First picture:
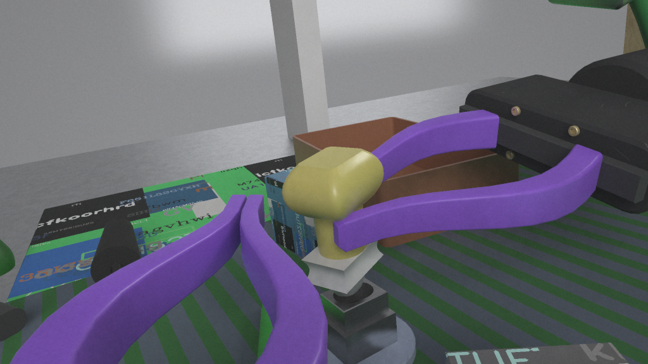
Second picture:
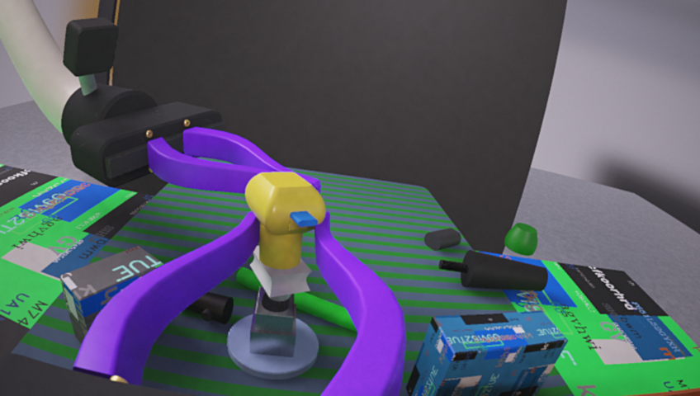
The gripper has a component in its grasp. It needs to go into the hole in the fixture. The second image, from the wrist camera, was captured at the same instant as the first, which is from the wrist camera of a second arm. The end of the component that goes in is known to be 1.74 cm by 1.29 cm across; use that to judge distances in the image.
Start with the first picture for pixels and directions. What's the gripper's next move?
Swing the component's upper end 3.2° away from the camera, pivoting on its tip. Turn it 23.4° clockwise, as seen from its upper end. Move the component 2.1 mm right and 0.5 mm away from the camera. Then push it straight in.

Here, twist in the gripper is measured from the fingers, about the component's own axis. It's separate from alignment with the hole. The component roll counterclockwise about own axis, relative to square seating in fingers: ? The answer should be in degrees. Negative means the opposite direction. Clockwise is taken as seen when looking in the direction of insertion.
30.2

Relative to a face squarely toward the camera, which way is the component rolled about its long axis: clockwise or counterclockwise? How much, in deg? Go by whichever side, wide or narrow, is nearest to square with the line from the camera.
Clockwise, 35.4°
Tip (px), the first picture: [347, 286]
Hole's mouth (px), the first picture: [353, 292]
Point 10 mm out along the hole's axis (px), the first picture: [351, 271]
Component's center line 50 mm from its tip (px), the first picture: [334, 179]
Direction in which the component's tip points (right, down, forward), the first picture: [0.13, 0.92, 0.36]
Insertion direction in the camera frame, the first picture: [0.11, 0.94, 0.31]
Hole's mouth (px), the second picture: [275, 301]
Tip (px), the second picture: [277, 293]
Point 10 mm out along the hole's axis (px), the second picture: [277, 284]
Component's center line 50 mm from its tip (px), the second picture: [283, 199]
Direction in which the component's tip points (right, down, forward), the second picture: [-0.13, 0.94, 0.31]
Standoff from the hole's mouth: 3.3 mm
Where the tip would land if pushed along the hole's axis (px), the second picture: [277, 298]
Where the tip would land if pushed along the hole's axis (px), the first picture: [348, 293]

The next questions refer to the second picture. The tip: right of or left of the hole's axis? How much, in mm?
Right, 0.7 mm
